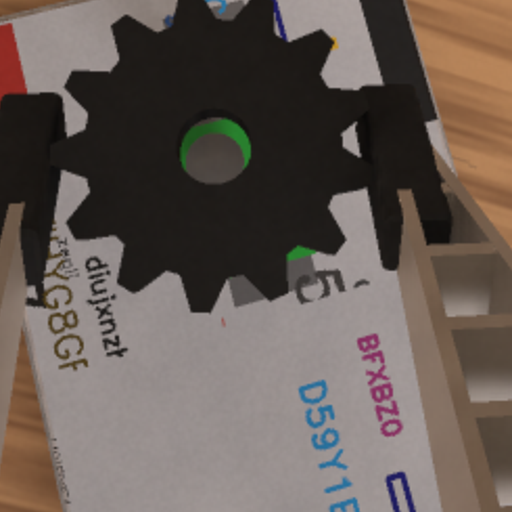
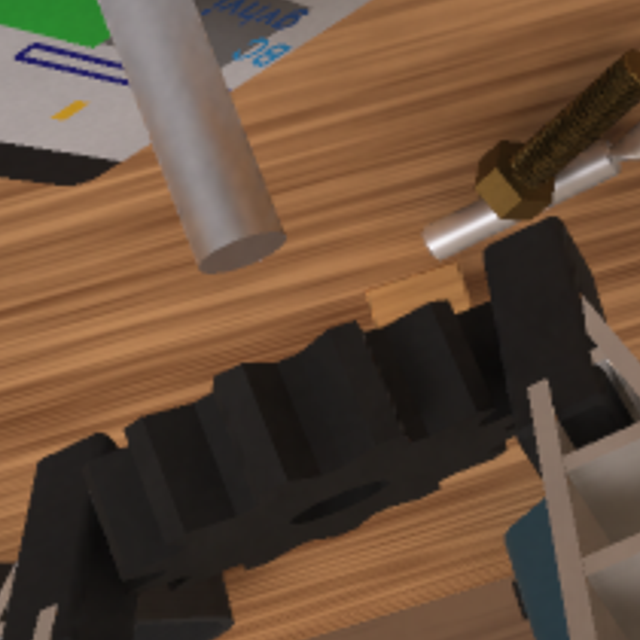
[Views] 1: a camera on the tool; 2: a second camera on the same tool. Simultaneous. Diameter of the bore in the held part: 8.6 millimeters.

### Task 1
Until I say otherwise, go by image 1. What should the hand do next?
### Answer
It's lined up and straight, so slide it straight on.

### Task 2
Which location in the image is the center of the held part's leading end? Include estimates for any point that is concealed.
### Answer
(215, 152)

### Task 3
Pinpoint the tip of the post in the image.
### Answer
(215, 162)

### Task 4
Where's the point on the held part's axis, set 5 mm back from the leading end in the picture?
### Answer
(215, 149)

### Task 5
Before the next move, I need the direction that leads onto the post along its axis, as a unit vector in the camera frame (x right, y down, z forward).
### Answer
[-0.11, 0.21, 0.97]

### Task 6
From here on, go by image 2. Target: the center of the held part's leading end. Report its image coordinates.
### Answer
(298, 400)

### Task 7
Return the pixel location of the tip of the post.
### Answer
(242, 253)

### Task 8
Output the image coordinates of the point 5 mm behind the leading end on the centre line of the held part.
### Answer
(320, 455)

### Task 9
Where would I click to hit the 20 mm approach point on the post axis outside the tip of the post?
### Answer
(326, 471)

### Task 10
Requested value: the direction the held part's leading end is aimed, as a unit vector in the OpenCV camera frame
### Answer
[-0.40, -0.88, 0.26]

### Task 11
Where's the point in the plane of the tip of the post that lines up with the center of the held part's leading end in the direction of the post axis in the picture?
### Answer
(241, 253)

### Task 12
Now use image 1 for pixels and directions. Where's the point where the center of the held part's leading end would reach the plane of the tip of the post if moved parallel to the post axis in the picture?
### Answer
(215, 162)
